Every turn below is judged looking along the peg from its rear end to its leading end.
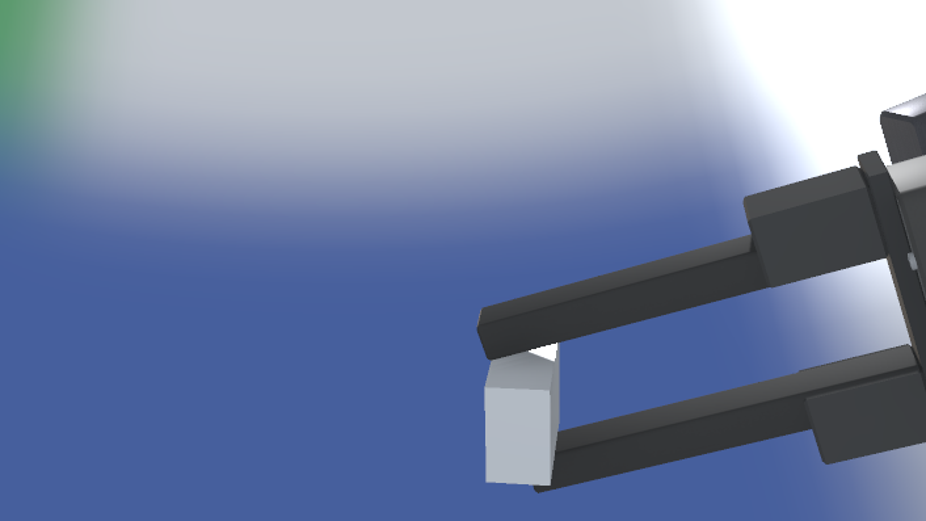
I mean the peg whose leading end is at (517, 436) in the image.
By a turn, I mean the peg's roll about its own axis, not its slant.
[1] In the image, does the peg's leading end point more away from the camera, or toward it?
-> Toward
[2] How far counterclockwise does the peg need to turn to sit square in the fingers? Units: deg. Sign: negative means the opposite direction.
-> -17.7
